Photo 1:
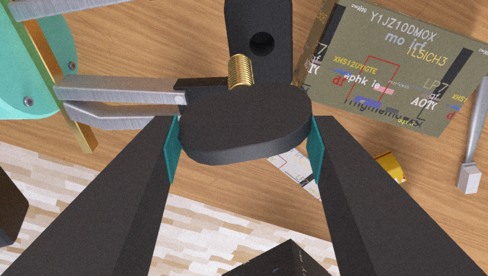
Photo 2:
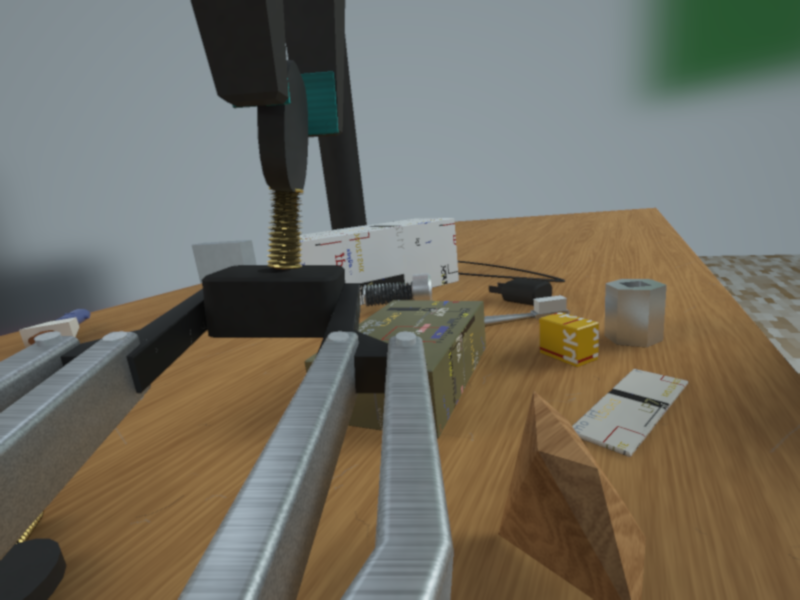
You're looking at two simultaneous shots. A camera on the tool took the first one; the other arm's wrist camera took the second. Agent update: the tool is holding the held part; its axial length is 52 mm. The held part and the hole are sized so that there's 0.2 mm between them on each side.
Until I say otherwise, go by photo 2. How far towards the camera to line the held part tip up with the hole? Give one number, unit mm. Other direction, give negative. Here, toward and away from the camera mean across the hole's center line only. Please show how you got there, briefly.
Photo 2: tip at (284, 266), hole at (274, 270)
Photo 1: tip at (239, 64), hole at (261, 44)
Let g be the gap along the axis, d the offset away from photo 2's camera, and s the offset to the right in photo 2
s ≈ 3.1 mm
In photo 2 it looks 0.9 mm out along the axis: 0.99 g + 0.15 d = 0.9
In photo 1 it looks -10.4 mm across the axis (right is positive): 0.98 d + 0.2 s = -10.4
Solving: g = 2.6 mm, d = -11.2 mm
Answer: -11.2
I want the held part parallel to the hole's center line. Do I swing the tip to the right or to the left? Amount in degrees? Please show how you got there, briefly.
Tip at (284, 266)
50 mm back along its center line: (288, 81)
If it were straight, that would be at (272, 79)
The difference has a component of 16.5 px to the right
At about 3.93 px/mm, that's 16.5 / 3.93 = 4.2 mm
Its rear end leans asin(4.2 / 50) = 5° that way, so its tip points to the left
Answer: Right, 5 deg
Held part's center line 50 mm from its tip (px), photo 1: (246, 148)
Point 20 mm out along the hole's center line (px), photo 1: (265, 65)
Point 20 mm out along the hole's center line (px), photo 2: (269, 205)
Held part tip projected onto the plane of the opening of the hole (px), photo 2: (285, 275)
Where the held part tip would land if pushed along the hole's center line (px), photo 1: (239, 61)
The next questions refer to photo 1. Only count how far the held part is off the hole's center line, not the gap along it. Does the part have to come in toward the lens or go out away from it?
in
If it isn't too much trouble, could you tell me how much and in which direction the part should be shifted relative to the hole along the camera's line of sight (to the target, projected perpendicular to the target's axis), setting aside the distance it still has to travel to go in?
6.3 mm toward the camera
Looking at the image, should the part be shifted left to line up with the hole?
No
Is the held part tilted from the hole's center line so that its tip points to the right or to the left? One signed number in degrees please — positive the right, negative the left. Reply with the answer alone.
-1
